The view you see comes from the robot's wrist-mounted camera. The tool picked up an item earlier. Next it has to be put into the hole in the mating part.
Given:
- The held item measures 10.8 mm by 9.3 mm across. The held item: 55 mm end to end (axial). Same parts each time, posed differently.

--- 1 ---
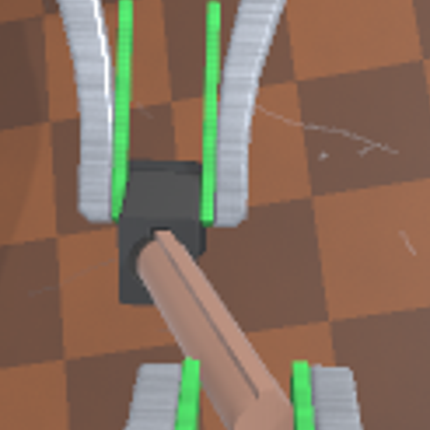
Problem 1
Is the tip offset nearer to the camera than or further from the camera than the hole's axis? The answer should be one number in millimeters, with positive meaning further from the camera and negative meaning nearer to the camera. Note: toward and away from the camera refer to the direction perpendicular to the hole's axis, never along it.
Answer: -1.4
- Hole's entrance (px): [157, 262]

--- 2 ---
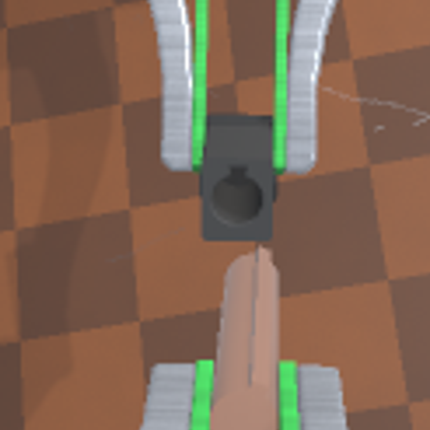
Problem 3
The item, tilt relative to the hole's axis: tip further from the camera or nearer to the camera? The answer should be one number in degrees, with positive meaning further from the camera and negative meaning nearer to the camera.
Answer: 2
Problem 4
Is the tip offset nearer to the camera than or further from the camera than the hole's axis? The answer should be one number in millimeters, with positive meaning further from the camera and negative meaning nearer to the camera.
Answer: 6.3
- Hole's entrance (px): [237, 200]

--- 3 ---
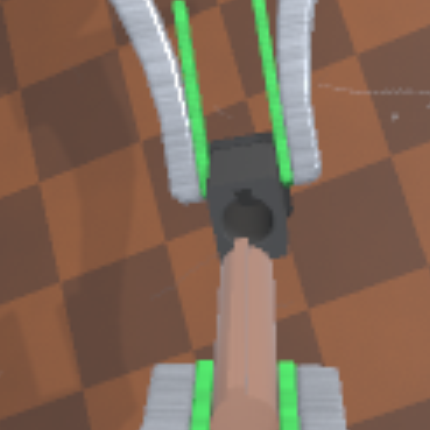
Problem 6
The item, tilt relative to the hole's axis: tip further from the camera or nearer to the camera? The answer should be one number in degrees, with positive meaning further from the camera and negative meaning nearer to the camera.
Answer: 0
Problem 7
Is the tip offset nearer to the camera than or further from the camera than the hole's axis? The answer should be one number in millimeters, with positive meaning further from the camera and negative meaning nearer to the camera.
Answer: 0.1
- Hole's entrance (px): [247, 222]

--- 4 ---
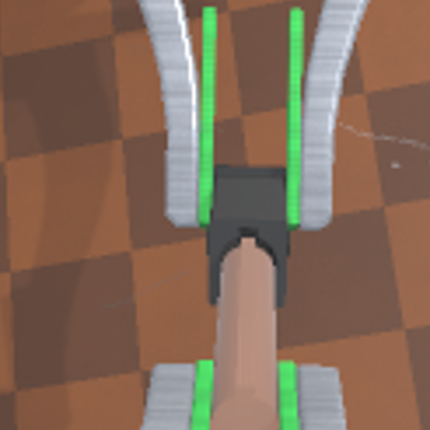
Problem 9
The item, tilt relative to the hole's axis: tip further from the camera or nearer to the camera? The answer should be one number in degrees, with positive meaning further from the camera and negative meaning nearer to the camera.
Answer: 0
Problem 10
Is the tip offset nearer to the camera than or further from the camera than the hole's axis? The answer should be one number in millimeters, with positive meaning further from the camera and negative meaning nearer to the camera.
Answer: 0.0
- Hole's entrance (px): [247, 263]

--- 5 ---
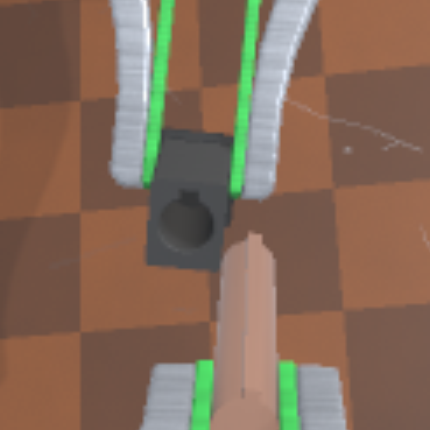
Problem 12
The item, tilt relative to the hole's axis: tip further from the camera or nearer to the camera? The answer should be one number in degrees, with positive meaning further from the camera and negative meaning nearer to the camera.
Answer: -1
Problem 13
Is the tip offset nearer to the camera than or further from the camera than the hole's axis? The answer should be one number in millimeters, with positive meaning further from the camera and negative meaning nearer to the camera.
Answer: 3.4
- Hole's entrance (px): [186, 225]

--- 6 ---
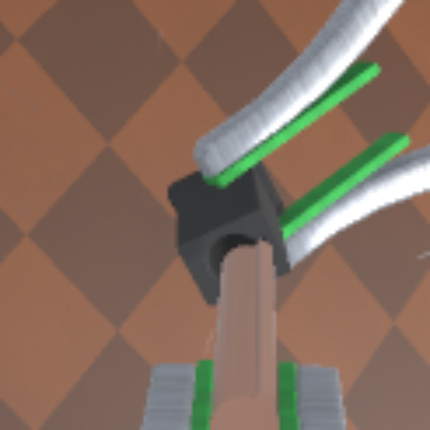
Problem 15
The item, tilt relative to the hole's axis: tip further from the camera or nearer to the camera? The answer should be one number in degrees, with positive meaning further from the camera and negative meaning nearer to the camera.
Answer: 5
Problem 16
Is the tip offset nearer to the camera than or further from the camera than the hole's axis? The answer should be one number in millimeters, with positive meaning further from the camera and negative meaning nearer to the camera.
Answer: -0.6
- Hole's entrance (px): [234, 259]
